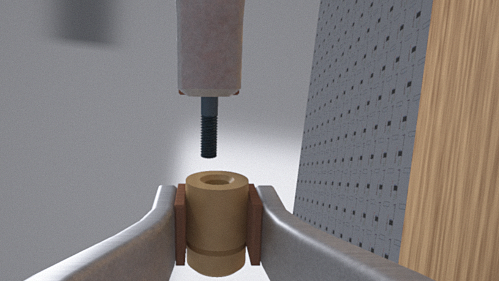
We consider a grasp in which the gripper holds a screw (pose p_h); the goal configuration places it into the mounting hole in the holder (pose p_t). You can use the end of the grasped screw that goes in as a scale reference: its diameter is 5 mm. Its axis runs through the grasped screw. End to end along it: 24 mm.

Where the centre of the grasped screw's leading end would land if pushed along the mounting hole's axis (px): (208, 160)
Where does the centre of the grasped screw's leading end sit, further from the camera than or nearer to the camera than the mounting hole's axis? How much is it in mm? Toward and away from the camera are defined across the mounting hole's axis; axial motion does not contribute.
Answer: Further, 18.1 mm
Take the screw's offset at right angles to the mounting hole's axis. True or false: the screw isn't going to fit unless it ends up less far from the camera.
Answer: True
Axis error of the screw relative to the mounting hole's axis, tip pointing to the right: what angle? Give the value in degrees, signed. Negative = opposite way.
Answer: 0
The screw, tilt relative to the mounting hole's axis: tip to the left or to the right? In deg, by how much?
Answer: 0°
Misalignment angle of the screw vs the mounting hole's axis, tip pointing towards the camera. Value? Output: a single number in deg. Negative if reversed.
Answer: -4
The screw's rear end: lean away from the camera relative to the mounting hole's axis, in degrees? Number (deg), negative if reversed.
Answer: -4
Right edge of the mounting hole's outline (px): (230, 179)
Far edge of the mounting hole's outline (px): (216, 175)
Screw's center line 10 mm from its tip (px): (209, 122)
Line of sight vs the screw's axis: 71°
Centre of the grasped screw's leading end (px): (208, 156)
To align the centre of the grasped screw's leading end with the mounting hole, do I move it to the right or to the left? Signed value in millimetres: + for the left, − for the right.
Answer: -2.3
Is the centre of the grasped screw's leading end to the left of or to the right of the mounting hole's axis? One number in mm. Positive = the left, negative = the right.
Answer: 2.3
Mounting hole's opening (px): (217, 179)
